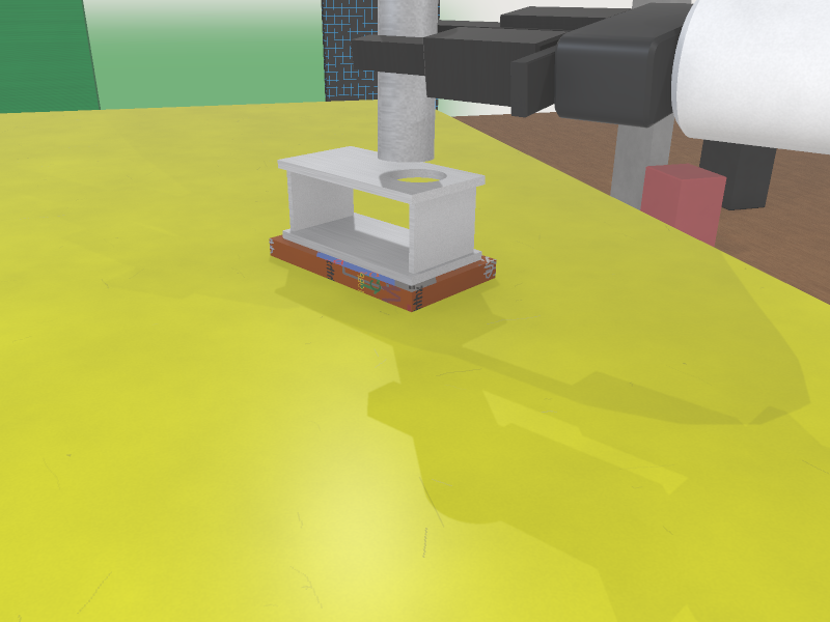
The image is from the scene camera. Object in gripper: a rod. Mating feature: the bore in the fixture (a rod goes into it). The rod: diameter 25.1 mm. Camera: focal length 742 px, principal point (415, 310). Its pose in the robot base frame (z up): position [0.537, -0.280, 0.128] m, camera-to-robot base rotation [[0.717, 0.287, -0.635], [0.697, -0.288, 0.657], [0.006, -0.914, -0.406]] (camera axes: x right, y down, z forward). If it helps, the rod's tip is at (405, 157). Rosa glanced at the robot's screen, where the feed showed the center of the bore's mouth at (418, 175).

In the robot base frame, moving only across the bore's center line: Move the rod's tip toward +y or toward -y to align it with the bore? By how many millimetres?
1 mm +y
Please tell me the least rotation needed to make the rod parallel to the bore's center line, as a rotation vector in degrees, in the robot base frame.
[3, 2, 0]
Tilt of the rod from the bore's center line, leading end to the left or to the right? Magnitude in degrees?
1° left
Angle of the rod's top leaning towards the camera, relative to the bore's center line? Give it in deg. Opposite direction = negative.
-4
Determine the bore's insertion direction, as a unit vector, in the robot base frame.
[0.00, 0.00, -1.00]
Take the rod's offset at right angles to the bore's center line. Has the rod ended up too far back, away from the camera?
Yes
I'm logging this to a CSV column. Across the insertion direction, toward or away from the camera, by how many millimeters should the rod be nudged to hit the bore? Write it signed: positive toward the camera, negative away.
4
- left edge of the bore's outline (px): (390, 175)
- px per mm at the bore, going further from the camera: 0.5
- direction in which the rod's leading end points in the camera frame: [-0.02, 0.94, 0.35]
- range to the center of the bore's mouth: 33.5 cm
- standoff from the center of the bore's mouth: 7 mm
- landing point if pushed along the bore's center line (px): (405, 173)
